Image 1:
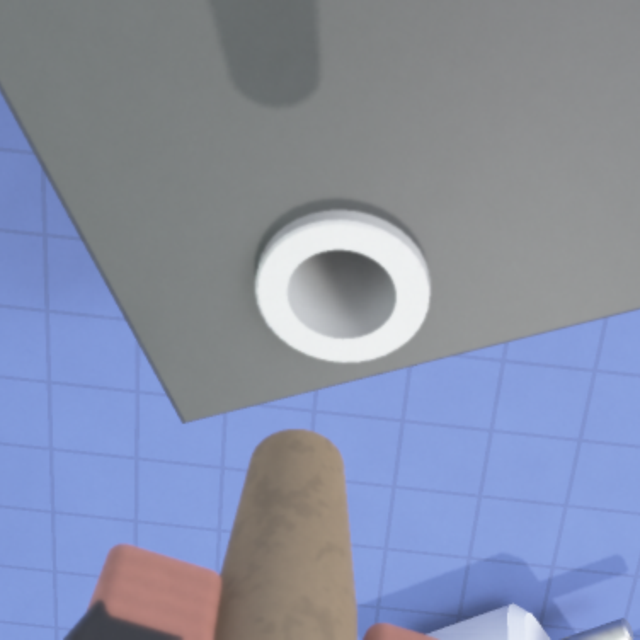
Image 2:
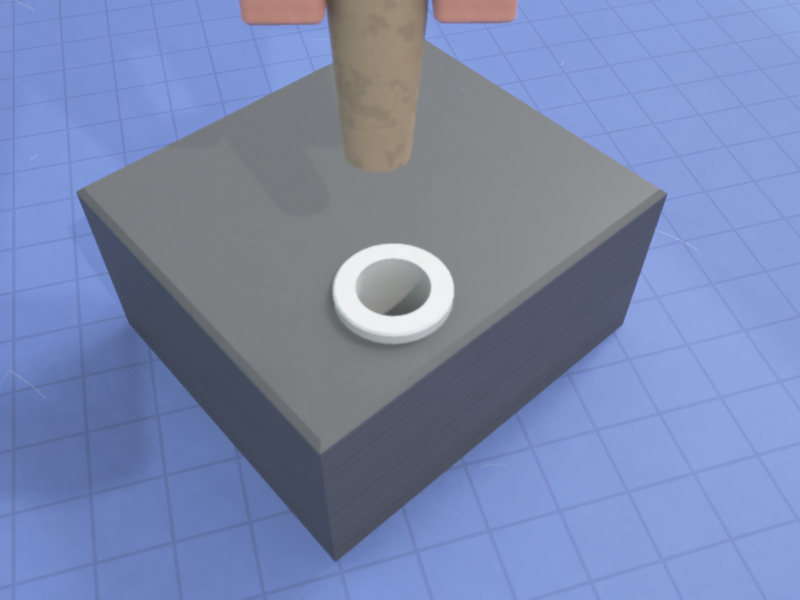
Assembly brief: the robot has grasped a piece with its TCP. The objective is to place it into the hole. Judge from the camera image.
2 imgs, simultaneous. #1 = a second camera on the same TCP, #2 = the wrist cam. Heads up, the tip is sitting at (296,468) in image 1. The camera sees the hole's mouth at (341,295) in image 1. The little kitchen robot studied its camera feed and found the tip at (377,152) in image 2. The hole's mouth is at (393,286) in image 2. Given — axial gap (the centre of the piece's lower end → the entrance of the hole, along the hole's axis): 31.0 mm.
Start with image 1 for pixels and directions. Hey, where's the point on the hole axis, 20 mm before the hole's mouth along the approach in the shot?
(327,402)
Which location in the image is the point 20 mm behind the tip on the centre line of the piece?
(285,604)
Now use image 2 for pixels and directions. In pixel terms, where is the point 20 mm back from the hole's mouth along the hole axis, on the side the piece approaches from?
(392,204)
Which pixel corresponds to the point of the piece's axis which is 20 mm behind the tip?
(377,24)
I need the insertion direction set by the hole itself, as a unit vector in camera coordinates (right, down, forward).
[0.00, 0.63, 0.77]
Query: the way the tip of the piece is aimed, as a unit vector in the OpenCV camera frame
[-0.02, 0.72, 0.69]
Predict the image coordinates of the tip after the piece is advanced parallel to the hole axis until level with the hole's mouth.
(380,288)
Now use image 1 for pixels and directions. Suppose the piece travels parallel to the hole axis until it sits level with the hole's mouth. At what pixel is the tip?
(323,291)
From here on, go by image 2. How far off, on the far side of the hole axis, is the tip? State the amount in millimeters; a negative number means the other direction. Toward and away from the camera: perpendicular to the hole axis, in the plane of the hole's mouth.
-0.3
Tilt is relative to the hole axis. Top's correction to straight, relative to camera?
7° toward the camera.
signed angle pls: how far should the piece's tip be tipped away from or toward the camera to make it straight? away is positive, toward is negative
+7°
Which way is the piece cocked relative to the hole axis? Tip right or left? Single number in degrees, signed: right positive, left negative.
-1
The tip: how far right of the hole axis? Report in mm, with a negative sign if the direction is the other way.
-2.3
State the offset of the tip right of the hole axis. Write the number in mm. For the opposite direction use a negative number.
-2.3
